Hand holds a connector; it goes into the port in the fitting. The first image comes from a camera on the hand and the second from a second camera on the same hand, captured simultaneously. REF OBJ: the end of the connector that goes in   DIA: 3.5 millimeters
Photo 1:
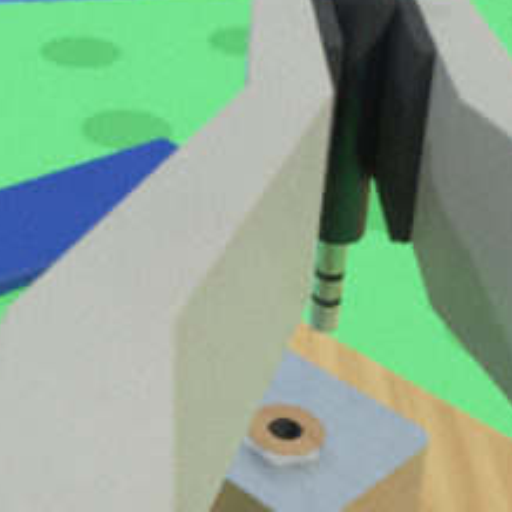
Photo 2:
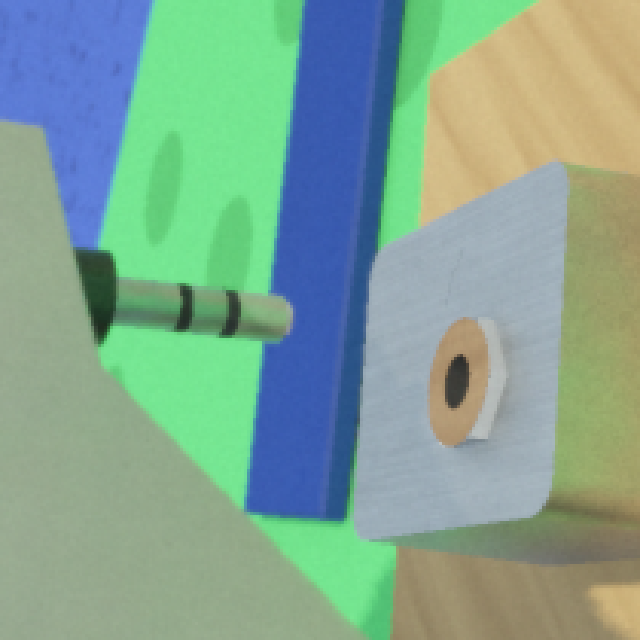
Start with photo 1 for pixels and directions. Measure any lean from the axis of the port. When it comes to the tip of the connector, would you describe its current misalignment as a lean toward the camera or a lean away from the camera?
Away
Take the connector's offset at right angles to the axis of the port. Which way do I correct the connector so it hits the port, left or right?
left
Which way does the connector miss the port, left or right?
right
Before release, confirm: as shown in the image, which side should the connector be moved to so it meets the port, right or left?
Left
